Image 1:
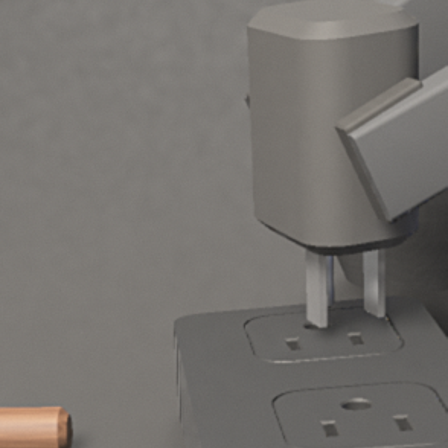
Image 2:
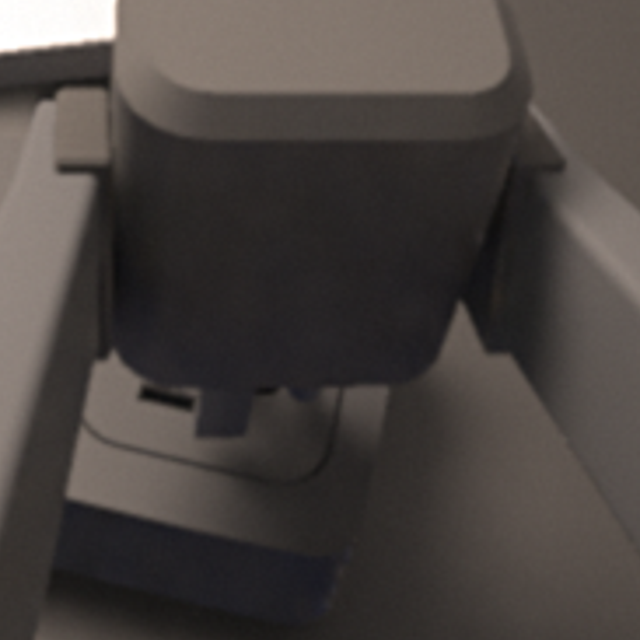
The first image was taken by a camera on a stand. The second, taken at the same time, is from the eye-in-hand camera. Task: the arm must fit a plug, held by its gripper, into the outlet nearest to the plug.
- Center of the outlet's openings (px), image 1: (321, 333)
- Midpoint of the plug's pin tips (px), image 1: (335, 313)
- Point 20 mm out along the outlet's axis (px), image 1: (318, 241)
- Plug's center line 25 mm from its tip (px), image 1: (333, 198)
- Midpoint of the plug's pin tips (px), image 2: (257, 389)
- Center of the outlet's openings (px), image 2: (219, 366)
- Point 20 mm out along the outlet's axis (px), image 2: (233, 273)
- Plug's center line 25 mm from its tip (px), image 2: (280, 270)
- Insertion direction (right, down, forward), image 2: [0.00, 0.66, 0.75]
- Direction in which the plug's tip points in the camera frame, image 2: [0.00, 0.65, 0.76]
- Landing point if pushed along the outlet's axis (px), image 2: (255, 399)
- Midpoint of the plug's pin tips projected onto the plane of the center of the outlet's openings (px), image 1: (335, 324)

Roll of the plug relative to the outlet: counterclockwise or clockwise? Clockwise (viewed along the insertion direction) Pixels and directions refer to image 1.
Counterclockwise

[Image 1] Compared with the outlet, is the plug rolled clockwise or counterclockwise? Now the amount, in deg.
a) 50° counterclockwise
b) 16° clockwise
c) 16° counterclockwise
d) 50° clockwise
c

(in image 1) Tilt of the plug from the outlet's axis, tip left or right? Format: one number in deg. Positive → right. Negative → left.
0

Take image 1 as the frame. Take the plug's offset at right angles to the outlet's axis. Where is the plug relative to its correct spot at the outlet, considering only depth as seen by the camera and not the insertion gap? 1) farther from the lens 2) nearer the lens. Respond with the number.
1

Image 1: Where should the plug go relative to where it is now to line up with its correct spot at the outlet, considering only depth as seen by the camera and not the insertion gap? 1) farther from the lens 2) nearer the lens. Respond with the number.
2
